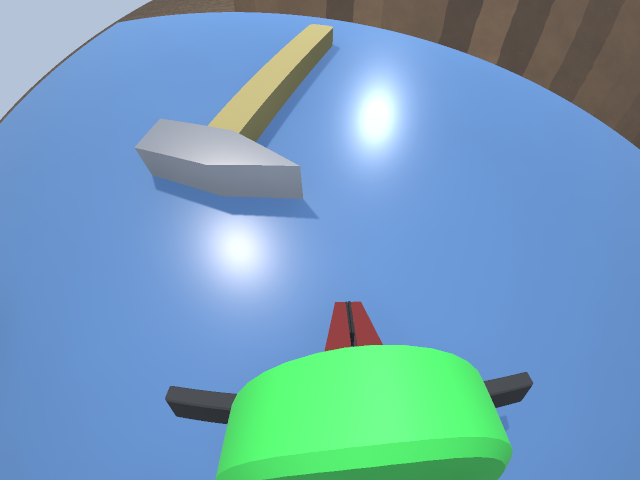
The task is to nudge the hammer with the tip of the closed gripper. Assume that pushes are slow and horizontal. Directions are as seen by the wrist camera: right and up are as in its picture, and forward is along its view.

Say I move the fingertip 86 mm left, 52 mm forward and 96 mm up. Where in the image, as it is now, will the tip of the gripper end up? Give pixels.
(200, 131)

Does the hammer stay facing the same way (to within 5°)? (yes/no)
no

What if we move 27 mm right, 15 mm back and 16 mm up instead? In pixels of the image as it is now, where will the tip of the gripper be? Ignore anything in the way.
(425, 270)

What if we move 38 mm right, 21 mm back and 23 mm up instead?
(461, 252)

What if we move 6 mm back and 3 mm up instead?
(348, 303)
